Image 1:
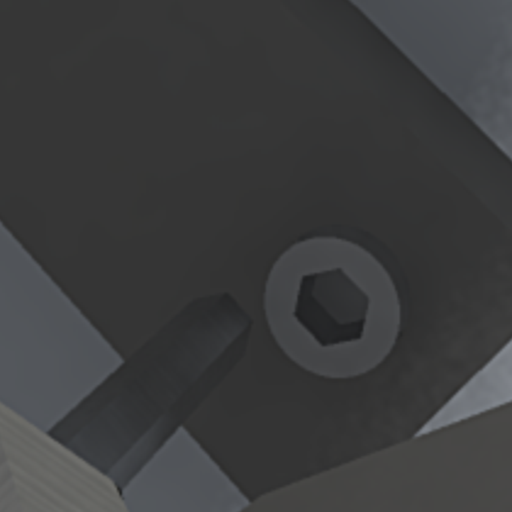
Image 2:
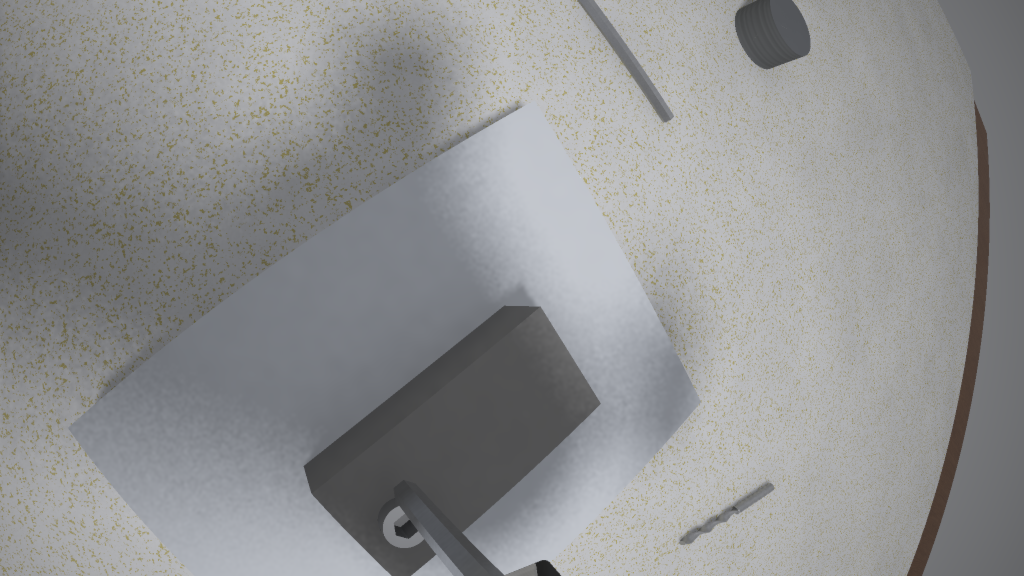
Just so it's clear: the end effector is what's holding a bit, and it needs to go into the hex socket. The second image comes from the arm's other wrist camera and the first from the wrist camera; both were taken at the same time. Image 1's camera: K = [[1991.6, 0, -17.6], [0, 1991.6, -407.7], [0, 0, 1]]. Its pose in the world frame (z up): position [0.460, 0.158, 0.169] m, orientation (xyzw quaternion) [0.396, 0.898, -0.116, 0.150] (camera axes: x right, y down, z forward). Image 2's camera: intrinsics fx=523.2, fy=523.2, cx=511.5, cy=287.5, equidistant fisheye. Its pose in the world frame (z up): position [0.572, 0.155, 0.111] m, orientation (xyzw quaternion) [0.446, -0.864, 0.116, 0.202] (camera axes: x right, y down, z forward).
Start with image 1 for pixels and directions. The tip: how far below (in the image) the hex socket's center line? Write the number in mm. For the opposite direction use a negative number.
2.0
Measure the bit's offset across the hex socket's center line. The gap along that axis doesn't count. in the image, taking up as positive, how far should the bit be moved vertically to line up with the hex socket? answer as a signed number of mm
+2.0 mm
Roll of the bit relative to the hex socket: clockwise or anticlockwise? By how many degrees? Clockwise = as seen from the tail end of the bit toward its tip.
0°
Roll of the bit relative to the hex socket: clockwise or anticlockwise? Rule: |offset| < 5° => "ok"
ok
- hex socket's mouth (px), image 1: [331, 307]
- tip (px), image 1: [220, 325]
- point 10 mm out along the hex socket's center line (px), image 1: [305, 339]
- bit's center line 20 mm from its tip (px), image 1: [151, 395]
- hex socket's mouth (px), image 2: [406, 526]
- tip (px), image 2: [405, 491]
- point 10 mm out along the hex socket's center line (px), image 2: [420, 544]
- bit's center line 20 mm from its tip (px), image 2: [434, 527]
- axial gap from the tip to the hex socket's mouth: 1.3 mm
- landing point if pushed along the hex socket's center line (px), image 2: [403, 489]
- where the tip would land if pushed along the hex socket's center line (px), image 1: [224, 321]
